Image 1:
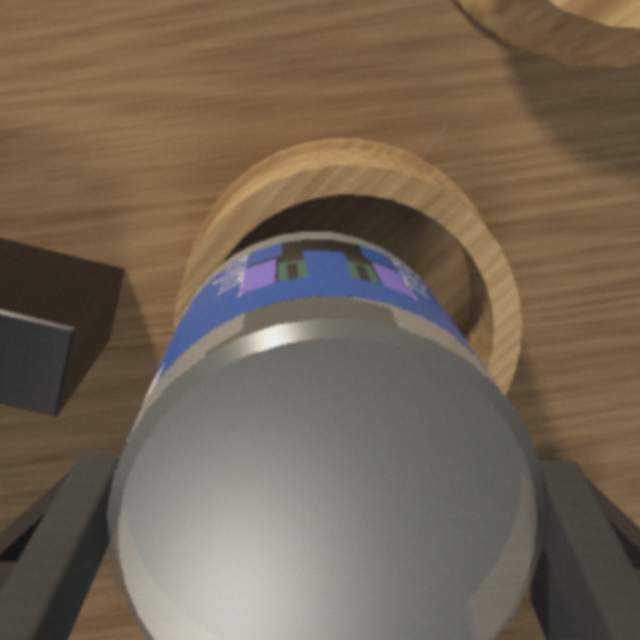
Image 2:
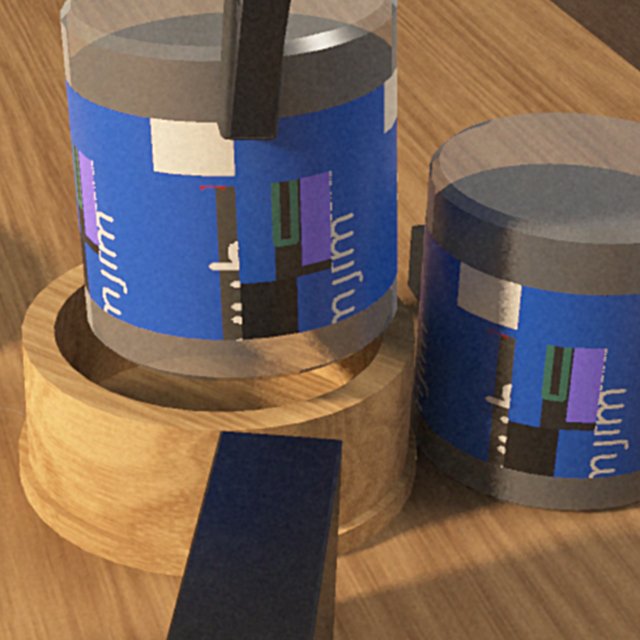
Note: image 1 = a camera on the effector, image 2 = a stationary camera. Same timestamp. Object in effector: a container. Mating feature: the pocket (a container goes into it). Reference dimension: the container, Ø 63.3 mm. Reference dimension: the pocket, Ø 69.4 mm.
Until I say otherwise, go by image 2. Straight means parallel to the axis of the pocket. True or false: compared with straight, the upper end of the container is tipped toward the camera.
False
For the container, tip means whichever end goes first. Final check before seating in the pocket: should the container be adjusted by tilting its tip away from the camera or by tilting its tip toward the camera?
It should be adjusted by tilting its tip 1.7° away from the camera.
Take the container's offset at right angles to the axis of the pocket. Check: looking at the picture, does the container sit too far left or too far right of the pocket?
Too far right
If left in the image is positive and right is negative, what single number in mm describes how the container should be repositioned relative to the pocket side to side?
+5 mm
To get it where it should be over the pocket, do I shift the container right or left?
left
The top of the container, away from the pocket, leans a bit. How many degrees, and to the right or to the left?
3.1° to the left
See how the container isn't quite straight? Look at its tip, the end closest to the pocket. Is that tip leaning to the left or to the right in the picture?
Right
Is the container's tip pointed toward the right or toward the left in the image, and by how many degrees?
Toward the right, 3.1°
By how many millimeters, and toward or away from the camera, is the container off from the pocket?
8 mm toward the camera.
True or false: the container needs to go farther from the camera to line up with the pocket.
True
